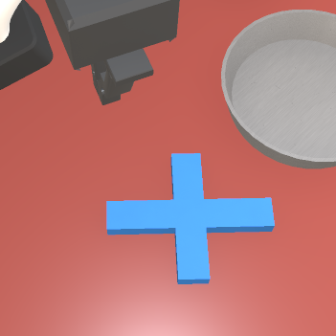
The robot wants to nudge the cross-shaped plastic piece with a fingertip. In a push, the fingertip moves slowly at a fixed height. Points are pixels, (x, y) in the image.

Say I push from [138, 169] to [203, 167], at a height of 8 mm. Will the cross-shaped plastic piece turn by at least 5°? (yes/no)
yes
